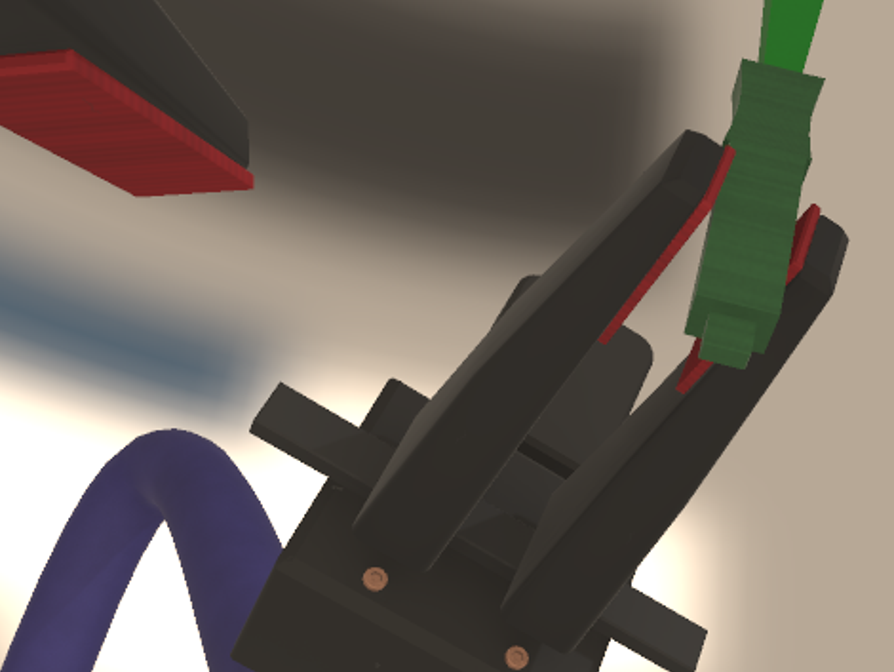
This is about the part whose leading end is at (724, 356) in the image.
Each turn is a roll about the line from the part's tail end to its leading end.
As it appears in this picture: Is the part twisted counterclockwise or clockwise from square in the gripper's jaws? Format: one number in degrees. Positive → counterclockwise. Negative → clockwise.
17
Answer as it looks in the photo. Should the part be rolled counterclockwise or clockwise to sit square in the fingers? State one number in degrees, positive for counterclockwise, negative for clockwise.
-17
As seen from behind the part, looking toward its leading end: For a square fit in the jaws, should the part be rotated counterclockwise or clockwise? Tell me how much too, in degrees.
counterclockwise, 17°
